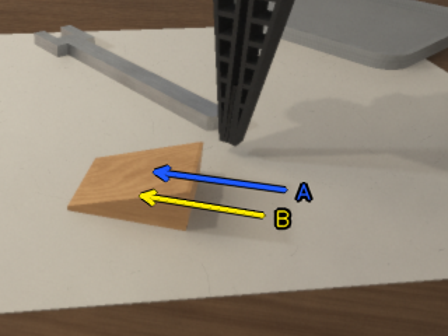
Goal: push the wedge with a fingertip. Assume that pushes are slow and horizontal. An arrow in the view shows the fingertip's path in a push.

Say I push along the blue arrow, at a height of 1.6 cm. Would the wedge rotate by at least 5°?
No.
